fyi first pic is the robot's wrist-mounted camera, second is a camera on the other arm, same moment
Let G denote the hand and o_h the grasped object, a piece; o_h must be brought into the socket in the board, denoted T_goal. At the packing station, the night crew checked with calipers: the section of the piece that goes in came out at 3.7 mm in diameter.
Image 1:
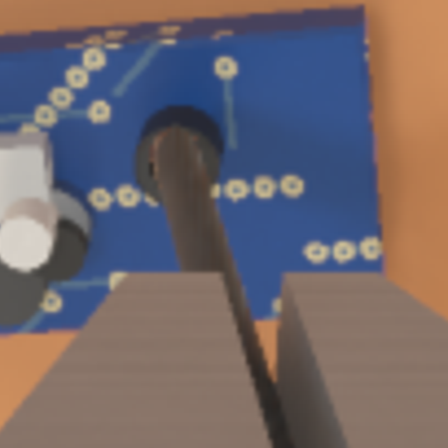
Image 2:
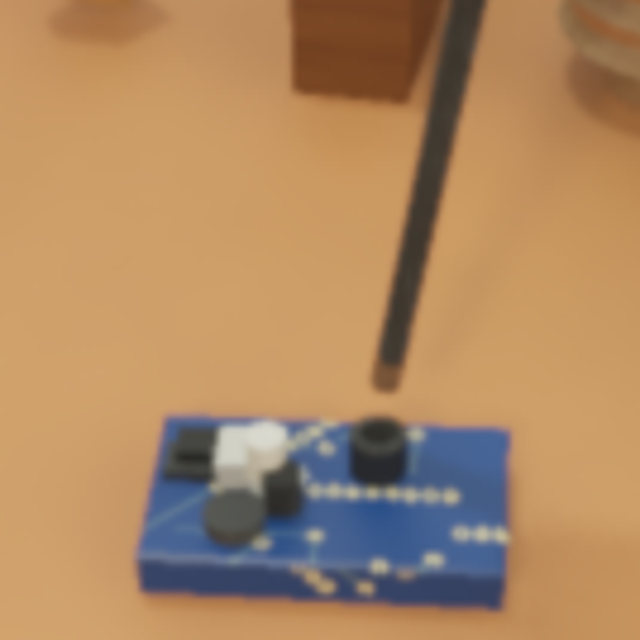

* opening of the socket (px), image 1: (175, 168)
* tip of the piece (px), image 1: (174, 151)
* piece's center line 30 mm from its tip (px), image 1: (207, 268)
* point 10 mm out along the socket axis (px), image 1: (165, 212)
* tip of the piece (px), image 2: (384, 385)
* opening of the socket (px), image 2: (378, 431)
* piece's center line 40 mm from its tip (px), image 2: (455, 62)
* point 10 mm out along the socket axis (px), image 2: (379, 363)
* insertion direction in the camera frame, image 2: [0.02, 0.62, 0.79]
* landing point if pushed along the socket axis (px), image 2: (384, 414)
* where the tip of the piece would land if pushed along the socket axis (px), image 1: (178, 133)
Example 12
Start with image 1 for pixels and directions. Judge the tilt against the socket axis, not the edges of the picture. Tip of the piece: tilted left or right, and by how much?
Left by 8°
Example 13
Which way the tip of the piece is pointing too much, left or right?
It points too much to the left.
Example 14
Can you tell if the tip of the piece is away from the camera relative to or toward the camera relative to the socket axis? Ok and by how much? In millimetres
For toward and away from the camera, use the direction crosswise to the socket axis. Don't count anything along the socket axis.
toward, 3.1 mm
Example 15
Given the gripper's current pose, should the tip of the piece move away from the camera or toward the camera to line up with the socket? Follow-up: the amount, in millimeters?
away, 3.1 mm
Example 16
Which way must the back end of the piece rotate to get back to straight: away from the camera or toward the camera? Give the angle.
Away from the camera, 6°
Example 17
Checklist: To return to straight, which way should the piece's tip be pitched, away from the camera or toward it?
The tip should be pitched 6° toward the camera.
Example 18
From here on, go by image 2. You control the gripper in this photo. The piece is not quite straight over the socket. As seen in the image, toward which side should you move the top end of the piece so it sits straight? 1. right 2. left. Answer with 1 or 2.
2
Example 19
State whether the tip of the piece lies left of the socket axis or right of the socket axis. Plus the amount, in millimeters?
right, 0.7 mm
